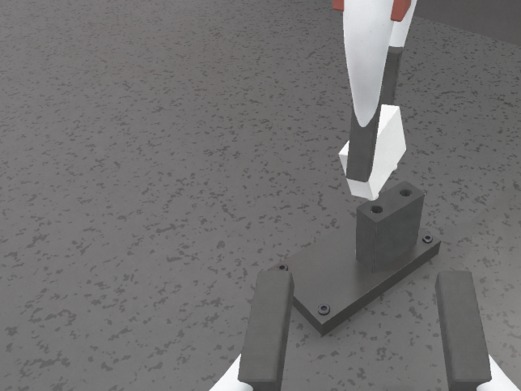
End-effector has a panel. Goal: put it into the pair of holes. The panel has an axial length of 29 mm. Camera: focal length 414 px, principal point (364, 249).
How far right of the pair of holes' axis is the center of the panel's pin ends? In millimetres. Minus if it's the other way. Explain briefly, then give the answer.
Lower end at (382, 182), pair of holes at (391, 200)
Gap along the axis ≈ 13.0 mm
Pushed straight in, it lands at (380, 204)
Its miss has a component of 10.3 px left
Scale that way ≈ 2.08 px/mm
Offset = 10.3 / 2.08 = 5.0 mm
Answer: -5.0

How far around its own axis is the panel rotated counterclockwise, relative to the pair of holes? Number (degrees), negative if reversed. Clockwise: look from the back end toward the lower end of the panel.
19

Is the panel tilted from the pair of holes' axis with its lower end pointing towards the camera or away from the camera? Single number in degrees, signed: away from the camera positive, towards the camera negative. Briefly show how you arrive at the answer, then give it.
Lower end at (382, 182)
10 mm back along its center line: (378, 165)
If it were straight, that would be at (383, 163)
The difference has a component of 1.6 px towards the camera
At about 1.29 px/mm, that's 1.6 / 1.29 = 1.2 mm
Its back end leans asin(1.2 / 10) = 7° that way, so its lower end points away from the camera
Answer: 7

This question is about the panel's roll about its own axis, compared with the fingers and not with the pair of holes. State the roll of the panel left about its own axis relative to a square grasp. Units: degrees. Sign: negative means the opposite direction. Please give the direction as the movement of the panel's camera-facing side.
18

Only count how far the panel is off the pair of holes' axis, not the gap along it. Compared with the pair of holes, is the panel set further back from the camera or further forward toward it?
Further forward

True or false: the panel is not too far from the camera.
True

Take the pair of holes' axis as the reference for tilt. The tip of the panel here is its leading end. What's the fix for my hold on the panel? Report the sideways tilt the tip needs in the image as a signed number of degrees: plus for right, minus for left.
-13°

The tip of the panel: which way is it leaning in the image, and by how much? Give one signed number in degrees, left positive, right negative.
-13°

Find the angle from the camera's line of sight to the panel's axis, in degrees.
48

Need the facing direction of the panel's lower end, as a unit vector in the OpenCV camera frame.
[0.21, 0.61, 0.76]

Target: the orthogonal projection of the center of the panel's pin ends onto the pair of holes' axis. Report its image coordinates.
(393, 178)
